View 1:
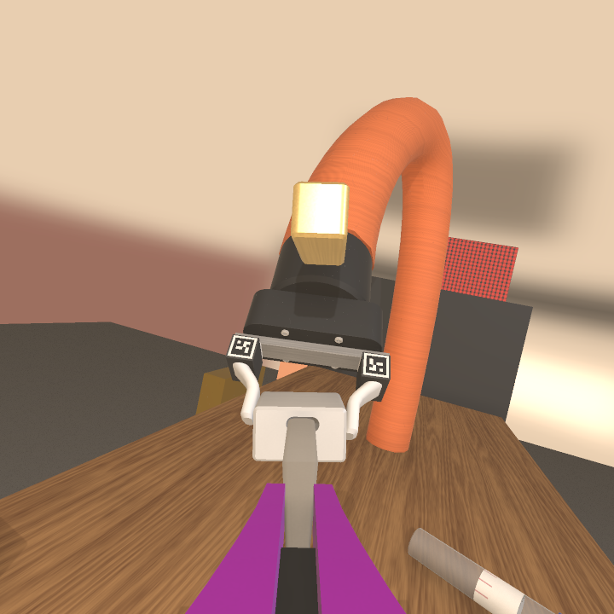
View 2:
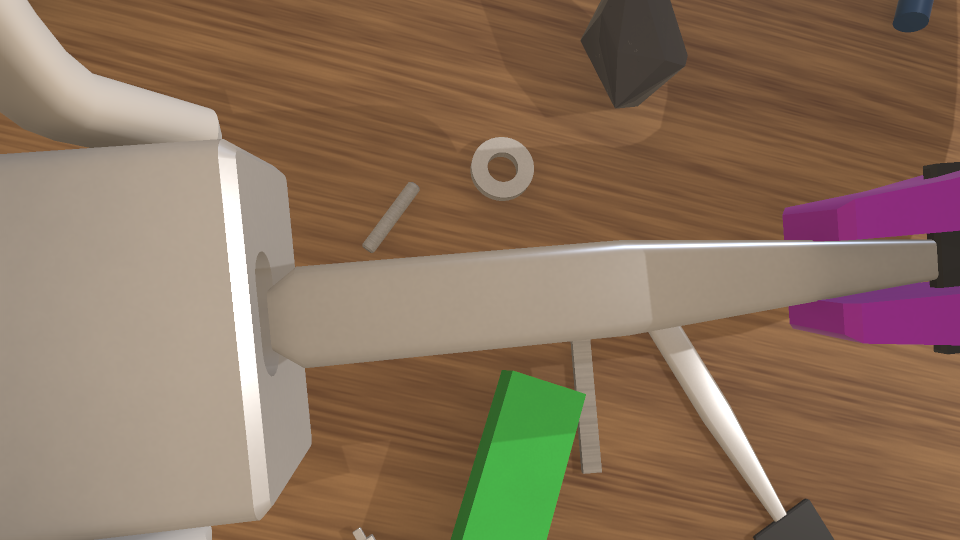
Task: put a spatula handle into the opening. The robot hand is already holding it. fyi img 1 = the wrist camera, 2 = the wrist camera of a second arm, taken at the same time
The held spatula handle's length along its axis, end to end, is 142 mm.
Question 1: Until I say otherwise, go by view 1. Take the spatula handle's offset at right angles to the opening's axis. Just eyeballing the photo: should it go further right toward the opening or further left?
It should go further right.

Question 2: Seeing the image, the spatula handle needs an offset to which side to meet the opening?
The right

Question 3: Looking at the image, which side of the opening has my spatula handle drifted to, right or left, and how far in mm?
Left, 0.7 mm

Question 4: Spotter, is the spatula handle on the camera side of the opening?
Yes

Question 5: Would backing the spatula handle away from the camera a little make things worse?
No

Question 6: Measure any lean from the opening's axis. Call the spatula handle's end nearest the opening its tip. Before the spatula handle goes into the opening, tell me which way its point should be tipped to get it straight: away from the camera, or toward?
Away

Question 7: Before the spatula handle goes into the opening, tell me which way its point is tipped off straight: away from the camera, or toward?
Toward
